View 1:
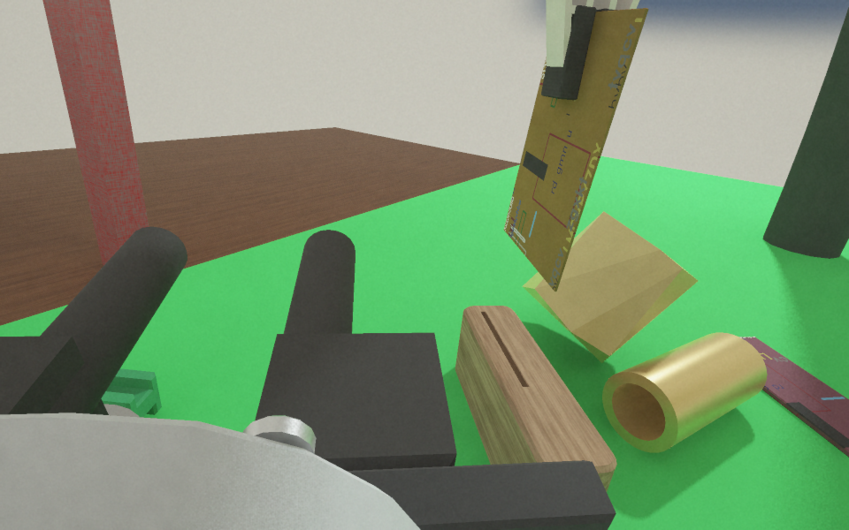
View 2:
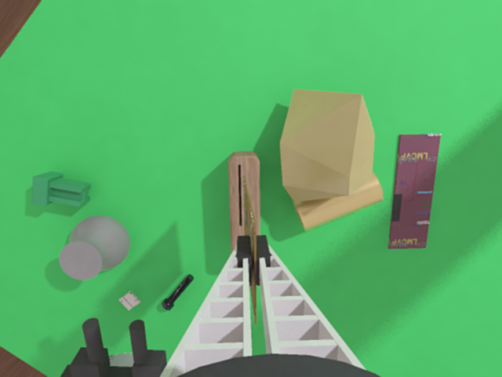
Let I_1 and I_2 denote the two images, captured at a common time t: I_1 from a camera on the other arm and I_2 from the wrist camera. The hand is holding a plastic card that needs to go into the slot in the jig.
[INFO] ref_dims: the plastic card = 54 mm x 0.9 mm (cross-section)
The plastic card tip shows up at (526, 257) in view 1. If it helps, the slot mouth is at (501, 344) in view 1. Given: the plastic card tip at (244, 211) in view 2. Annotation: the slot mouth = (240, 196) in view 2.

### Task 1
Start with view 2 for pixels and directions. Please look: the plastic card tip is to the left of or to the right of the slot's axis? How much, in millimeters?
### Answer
Right, 3 mm
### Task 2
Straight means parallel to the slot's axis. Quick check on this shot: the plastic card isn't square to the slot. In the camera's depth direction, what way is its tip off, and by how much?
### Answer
Toward the camera, 3°
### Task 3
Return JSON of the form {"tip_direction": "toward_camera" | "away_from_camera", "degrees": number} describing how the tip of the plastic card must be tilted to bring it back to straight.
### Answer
{"tip_direction": "away_from_camera", "degrees": 3}
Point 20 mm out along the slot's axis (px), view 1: (509, 304)
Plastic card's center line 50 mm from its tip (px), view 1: (562, 129)
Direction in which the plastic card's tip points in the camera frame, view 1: [-0.14, 0.89, 0.44]
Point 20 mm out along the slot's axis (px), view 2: (239, 202)
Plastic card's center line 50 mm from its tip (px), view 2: (249, 241)
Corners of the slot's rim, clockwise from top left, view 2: (237, 164), (240, 164), (242, 226), (239, 226)
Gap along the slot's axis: 41 mm
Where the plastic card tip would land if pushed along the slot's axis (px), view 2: (244, 196)
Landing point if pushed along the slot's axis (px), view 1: (509, 343)
